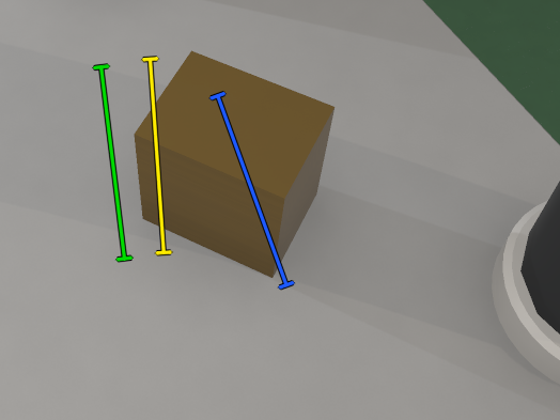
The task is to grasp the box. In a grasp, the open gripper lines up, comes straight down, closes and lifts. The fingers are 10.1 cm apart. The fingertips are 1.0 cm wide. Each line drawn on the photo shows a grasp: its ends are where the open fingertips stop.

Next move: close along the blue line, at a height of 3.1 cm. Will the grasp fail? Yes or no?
No
